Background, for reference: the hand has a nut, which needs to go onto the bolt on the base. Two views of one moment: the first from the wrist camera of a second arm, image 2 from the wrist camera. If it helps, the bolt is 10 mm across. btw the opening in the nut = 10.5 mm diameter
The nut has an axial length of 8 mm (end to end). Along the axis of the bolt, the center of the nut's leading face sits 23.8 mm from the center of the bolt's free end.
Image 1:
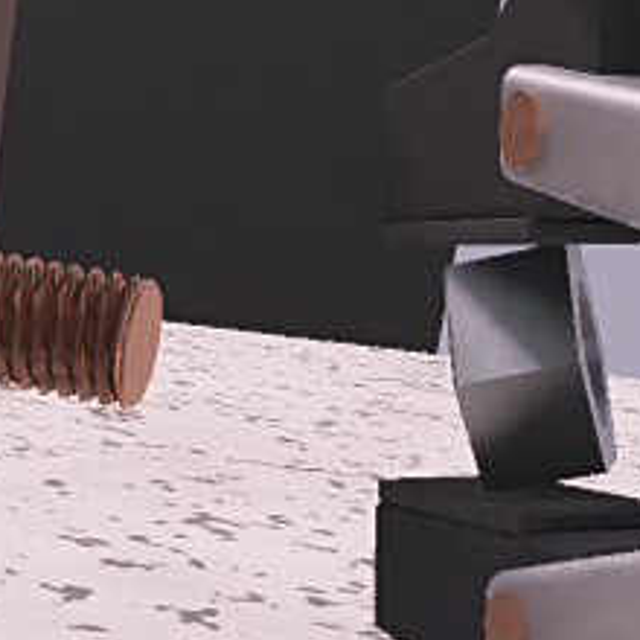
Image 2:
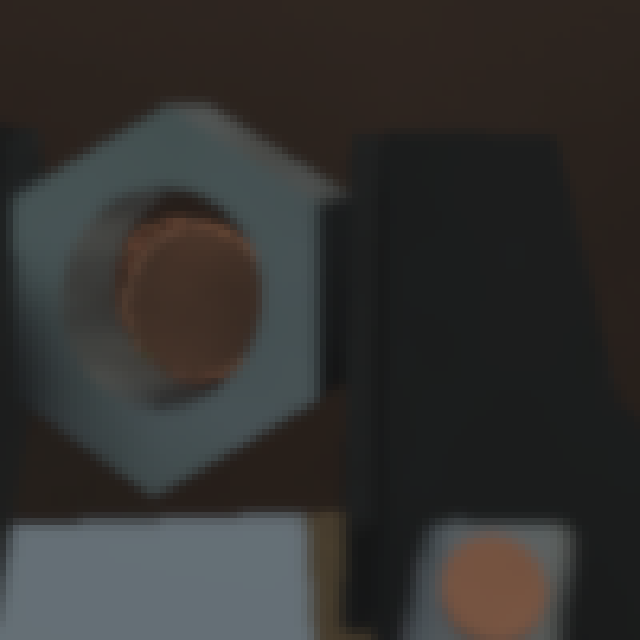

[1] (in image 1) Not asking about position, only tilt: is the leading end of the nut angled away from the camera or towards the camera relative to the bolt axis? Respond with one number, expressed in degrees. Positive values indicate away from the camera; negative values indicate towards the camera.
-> 3

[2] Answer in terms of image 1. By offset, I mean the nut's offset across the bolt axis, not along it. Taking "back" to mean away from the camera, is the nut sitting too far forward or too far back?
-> too far back

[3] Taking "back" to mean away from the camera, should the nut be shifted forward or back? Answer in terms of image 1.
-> forward
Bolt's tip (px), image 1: (143, 345)
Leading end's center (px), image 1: (472, 377)
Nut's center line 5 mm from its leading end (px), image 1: (542, 363)
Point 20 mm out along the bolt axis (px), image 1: (411, 393)
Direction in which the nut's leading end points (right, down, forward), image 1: [-0.93, 0.15, 0.34]
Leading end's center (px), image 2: (207, 283)
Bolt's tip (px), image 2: (198, 302)
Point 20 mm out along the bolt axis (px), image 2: (229, 324)
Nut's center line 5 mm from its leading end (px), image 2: (181, 290)
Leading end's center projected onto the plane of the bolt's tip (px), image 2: (175, 264)
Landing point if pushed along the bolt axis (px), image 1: (155, 321)
